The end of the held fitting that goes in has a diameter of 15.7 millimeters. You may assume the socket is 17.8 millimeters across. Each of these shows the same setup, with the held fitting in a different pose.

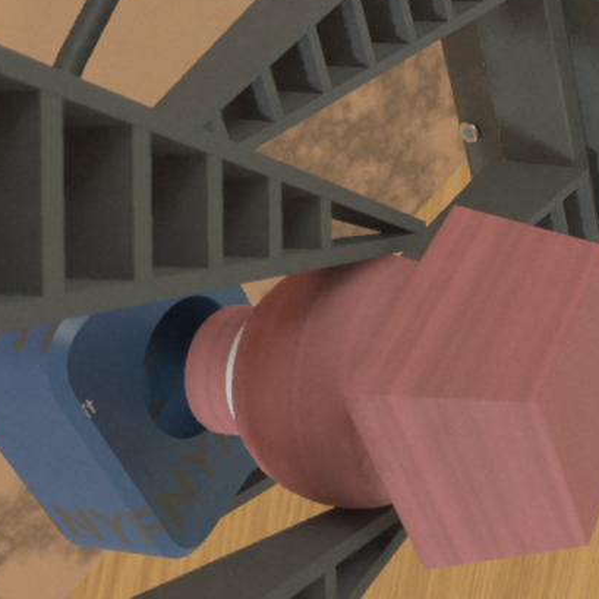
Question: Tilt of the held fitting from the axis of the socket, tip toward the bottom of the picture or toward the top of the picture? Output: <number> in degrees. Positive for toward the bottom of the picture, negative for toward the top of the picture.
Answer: 0.0
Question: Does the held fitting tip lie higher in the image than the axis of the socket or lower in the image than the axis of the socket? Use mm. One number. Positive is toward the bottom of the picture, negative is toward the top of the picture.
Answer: 0
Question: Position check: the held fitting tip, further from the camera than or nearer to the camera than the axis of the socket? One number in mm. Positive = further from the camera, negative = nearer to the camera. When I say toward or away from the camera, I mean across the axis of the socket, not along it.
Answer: 0

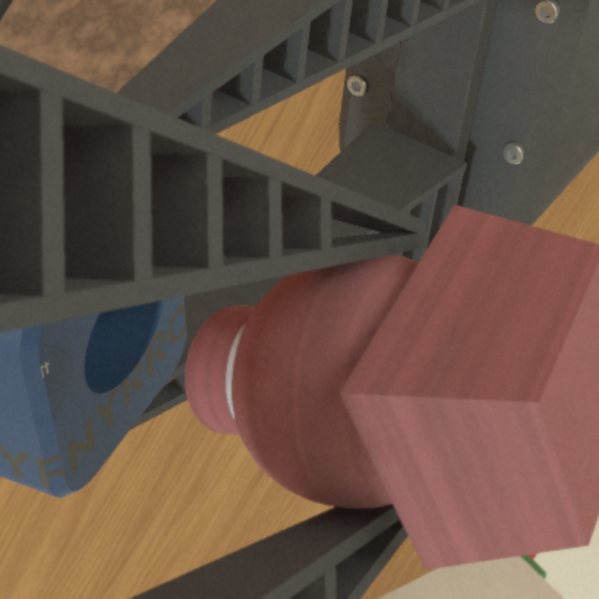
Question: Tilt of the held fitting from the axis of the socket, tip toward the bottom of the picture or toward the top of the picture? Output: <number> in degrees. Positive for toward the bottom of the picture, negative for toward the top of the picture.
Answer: 12.4
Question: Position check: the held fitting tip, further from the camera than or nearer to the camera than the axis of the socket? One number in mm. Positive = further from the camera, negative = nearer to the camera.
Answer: -6

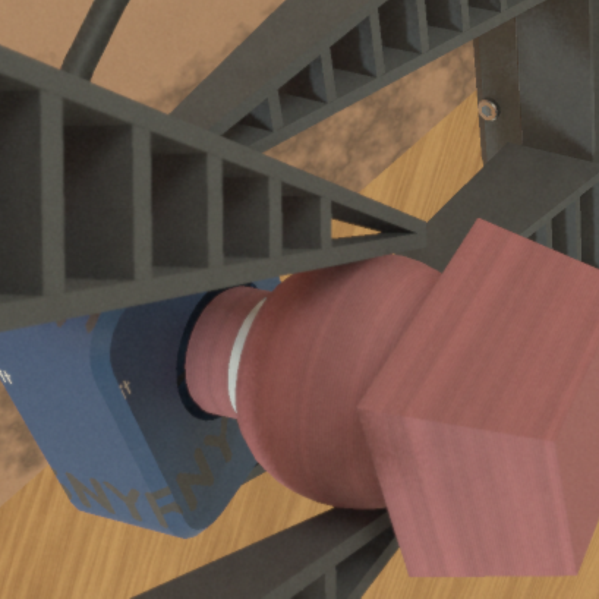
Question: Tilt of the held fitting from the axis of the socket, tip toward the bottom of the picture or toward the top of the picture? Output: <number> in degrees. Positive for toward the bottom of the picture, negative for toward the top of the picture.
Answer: 0.0
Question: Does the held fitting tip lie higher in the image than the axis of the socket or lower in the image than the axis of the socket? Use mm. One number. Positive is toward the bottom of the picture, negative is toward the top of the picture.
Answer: 0
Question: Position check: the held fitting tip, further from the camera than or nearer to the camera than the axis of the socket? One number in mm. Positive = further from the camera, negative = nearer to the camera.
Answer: 0

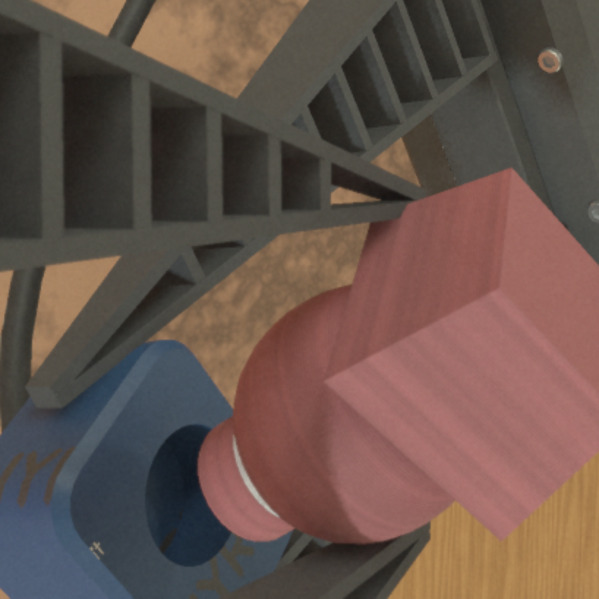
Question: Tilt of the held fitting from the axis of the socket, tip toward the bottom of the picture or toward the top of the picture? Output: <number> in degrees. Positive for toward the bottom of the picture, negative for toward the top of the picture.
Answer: 20.8
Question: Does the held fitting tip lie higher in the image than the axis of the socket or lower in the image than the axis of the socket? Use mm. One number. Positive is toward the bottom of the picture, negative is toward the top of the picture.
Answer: -1
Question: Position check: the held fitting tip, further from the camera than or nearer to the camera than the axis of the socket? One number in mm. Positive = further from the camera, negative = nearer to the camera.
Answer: -4

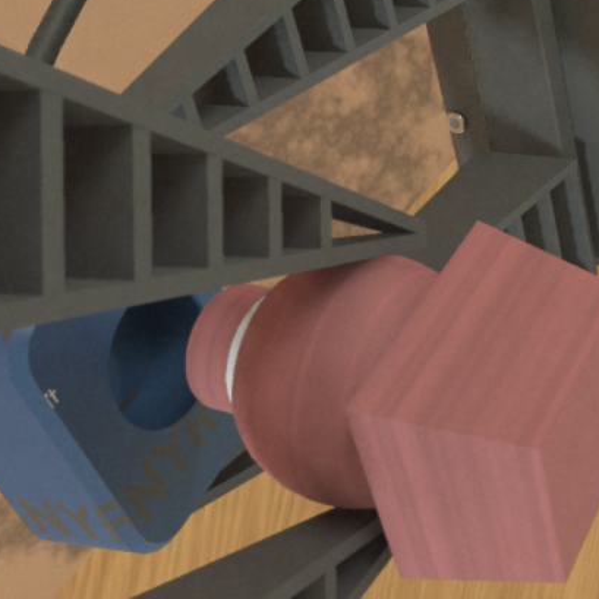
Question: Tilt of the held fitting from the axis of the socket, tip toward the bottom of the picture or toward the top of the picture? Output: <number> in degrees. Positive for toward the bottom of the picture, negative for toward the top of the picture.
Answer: -8.6
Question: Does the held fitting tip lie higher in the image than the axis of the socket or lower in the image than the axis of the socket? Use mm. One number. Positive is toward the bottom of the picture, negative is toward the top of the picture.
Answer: -2
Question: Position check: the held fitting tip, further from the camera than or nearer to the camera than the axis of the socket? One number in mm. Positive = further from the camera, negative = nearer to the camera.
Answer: 4

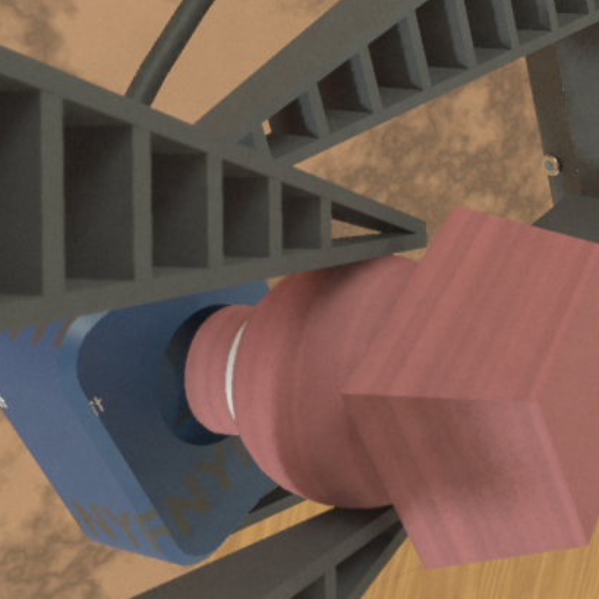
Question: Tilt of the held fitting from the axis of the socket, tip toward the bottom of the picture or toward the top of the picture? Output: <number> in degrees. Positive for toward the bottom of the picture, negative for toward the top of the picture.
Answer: 3.9
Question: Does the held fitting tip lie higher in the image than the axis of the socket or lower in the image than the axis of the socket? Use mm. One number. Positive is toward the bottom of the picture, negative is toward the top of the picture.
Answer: -1
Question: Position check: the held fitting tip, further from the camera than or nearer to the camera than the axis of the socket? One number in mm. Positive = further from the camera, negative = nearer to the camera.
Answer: -2

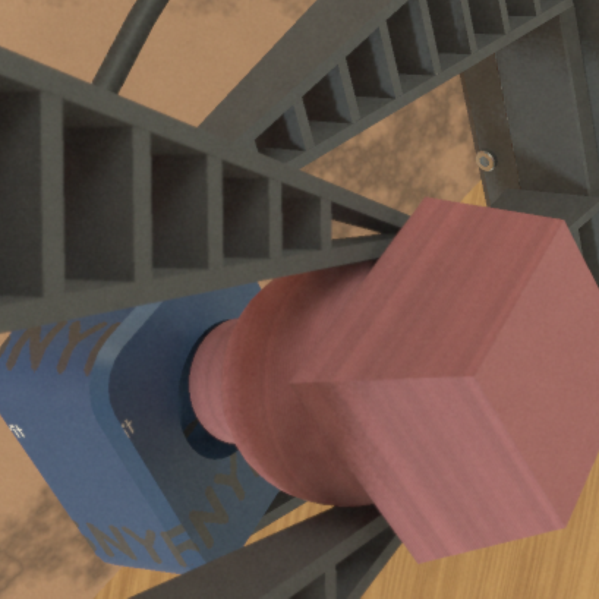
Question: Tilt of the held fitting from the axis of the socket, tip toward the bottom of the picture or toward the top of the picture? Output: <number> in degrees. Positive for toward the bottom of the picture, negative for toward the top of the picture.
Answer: 4.0
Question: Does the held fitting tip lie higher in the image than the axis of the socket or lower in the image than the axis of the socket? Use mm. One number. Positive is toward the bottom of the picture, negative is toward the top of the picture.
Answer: -1
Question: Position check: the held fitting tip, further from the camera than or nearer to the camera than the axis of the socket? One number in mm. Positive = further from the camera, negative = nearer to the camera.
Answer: -1

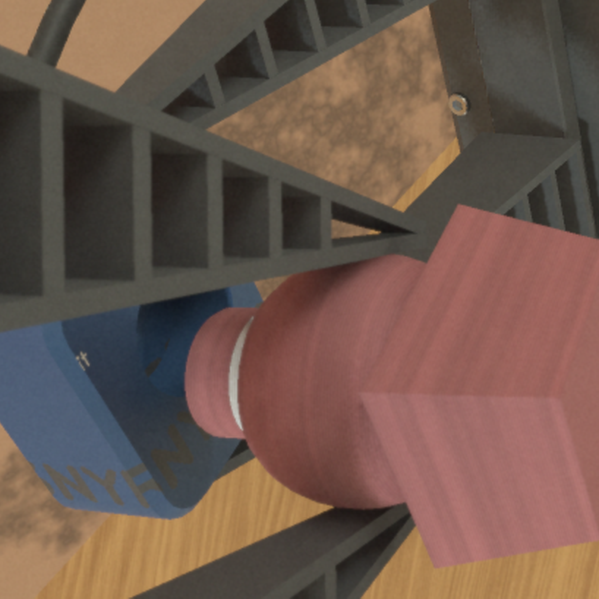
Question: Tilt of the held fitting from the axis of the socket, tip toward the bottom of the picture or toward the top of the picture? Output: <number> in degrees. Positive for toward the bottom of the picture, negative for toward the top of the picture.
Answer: 0.6
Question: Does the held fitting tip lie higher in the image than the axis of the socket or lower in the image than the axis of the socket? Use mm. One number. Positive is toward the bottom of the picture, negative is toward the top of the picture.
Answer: 6
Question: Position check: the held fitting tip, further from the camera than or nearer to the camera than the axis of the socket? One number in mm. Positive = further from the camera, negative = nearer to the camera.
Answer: 2
